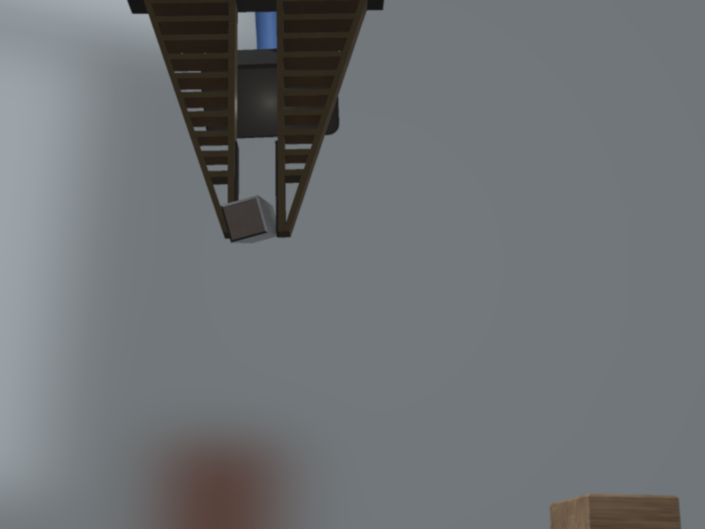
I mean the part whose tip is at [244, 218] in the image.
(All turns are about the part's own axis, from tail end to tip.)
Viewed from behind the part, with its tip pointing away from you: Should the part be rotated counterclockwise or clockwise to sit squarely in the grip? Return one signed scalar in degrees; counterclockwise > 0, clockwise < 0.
14
